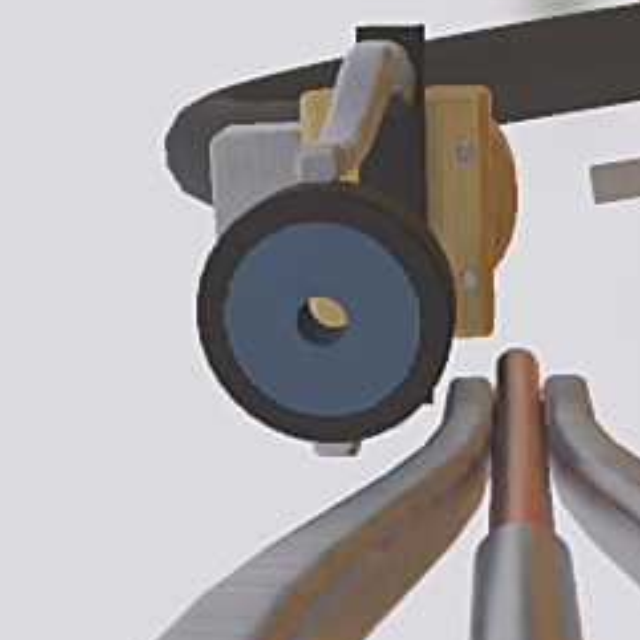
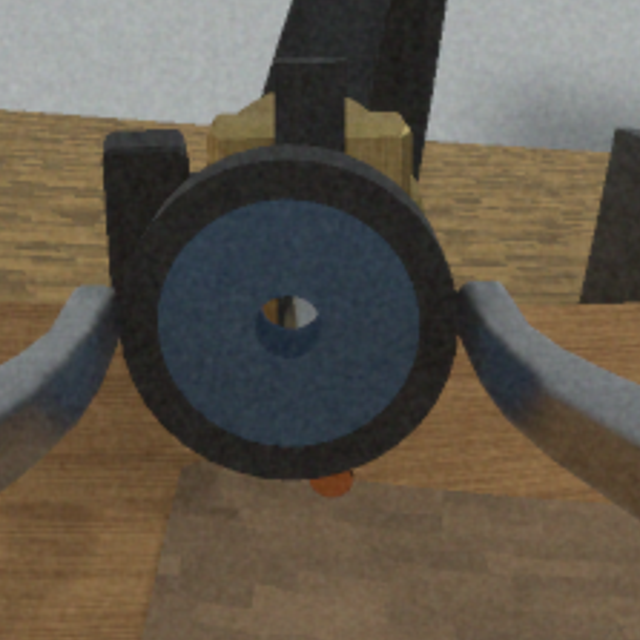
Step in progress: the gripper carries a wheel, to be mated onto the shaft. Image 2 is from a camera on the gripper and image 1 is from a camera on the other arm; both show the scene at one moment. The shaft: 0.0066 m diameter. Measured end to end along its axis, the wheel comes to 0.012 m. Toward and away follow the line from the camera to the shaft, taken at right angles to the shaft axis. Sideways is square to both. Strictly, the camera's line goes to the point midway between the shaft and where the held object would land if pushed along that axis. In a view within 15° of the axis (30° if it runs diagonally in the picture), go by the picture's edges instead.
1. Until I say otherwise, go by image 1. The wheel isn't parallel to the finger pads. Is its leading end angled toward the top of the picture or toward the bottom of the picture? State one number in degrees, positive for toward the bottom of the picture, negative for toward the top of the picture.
2.0
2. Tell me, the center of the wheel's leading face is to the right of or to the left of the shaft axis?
Left
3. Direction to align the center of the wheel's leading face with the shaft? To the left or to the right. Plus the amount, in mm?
30.8 mm right
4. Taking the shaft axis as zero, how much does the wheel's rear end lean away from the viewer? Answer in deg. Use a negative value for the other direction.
-1.9
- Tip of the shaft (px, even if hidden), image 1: (517, 367)
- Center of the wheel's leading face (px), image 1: (321, 322)
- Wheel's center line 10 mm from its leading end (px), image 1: (331, 305)
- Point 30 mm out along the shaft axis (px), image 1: (516, 320)
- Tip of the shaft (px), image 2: (332, 479)
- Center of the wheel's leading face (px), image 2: (290, 299)
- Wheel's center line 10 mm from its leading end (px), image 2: (288, 323)
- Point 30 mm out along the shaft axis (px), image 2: (342, 586)
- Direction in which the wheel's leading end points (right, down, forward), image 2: [-0.03, -0.11, 0.99]
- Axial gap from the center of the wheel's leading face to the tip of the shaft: 8.0 mm
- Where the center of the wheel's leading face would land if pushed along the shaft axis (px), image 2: (290, 282)
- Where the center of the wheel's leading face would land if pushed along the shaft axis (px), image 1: (312, 334)
